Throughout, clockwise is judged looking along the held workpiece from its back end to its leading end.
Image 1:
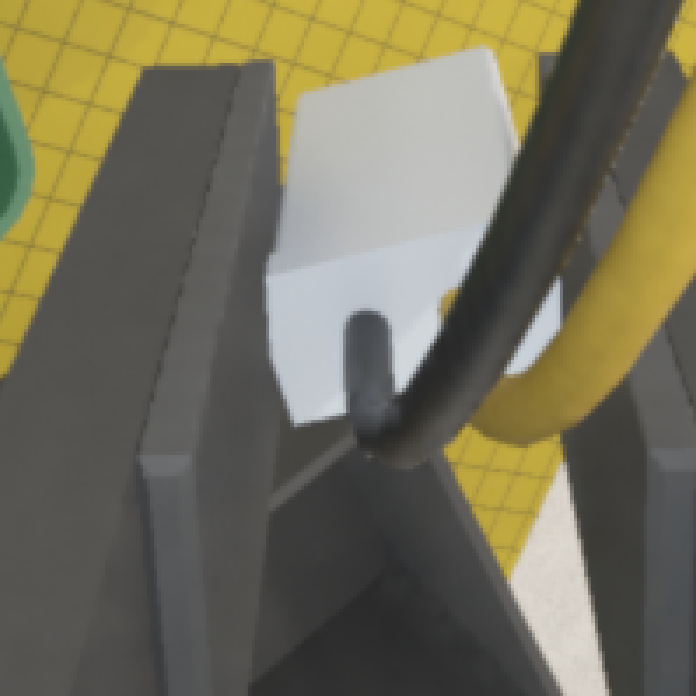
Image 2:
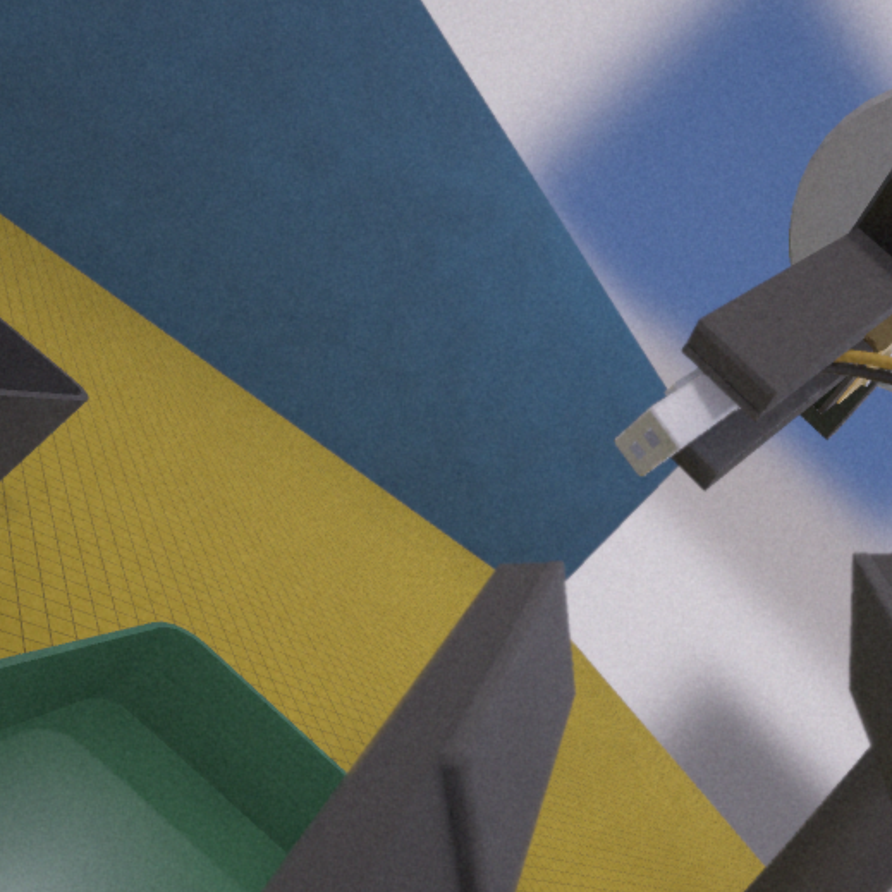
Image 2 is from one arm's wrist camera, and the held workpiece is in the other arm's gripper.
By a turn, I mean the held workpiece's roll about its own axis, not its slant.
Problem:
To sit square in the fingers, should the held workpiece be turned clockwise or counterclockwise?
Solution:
clockwise

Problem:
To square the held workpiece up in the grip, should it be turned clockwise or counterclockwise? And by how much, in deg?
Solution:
clockwise, 14°

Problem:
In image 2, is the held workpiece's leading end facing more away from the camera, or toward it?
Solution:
toward
